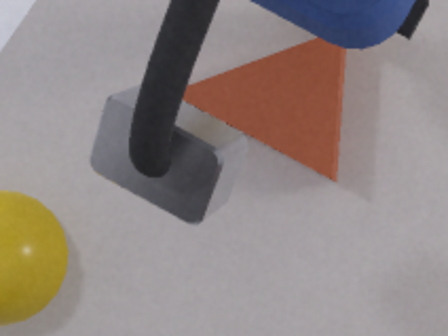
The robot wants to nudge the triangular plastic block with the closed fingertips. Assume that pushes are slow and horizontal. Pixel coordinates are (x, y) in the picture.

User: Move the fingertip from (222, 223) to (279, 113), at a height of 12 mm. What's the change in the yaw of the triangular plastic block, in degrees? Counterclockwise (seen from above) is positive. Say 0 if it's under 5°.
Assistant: 0
